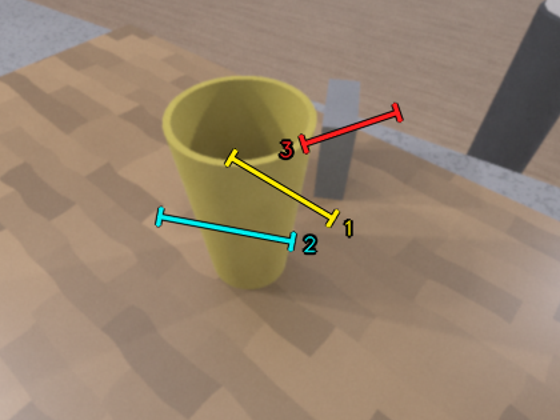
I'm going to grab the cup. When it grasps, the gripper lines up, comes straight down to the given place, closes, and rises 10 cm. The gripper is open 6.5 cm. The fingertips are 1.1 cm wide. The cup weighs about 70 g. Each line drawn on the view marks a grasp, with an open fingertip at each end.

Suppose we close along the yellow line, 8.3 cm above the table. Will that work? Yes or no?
Yes
